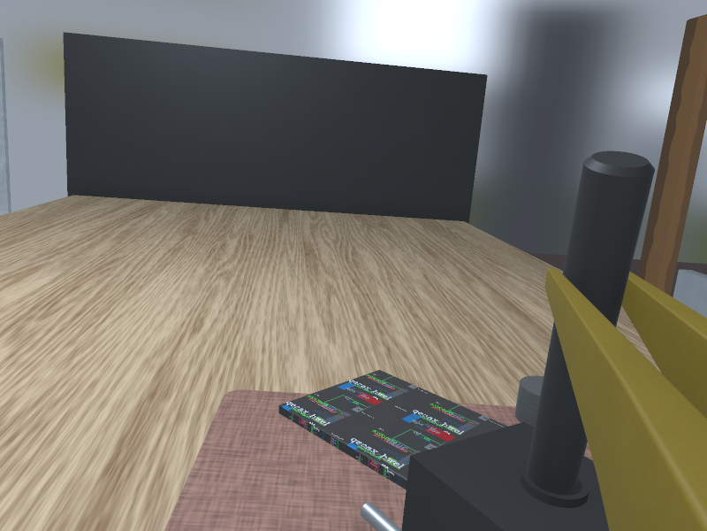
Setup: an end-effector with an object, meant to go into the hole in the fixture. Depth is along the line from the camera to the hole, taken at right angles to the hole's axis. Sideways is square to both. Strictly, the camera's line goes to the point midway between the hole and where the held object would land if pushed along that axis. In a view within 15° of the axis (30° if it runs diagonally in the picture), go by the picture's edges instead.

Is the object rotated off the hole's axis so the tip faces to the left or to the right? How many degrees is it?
left, 2 degrees
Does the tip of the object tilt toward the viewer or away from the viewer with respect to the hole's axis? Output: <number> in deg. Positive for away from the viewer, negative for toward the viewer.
17
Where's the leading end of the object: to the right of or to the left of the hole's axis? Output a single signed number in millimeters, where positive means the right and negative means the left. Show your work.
Tip at [551, 477], hole at [555, 479]
Gap along the axis ≈ 1.7 mm
Pushed straight in, it lands at [550, 482]
Its miss has a component of 4.3 px to the left
Scale that way ≈ 3.84 px/mm
Offset = 4.3 / 3.84 = 1.1 mm
Answer: -1.1
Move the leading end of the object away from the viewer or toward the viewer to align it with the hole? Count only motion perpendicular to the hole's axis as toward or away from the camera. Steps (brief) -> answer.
Tip at [551, 477], hole at [555, 479]
Gap along the axis ≈ 1.7 mm
Pushed straight in, it lands at [550, 482]
Its miss has a component of 4.4 px toward the viewer
Scale that way ≈ 1.82 px/mm
Offset = 4.4 / 1.82 = 2.4 mm
Answer: away
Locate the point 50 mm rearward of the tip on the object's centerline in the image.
[582, 330]
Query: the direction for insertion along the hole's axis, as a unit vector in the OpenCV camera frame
[-0.08, 0.97, 0.22]
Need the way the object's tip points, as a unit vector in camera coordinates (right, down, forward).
[0.01, 0.88, 0.48]
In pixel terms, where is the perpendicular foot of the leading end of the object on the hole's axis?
[556, 474]
